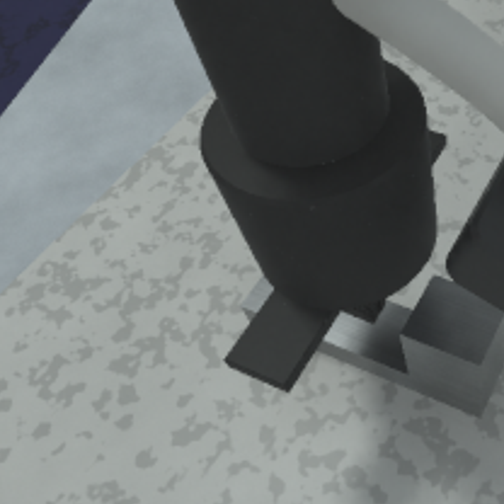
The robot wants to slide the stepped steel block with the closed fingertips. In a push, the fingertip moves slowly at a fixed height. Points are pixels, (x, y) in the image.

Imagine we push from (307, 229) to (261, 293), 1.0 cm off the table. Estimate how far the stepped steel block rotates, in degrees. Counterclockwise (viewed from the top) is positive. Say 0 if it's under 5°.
15
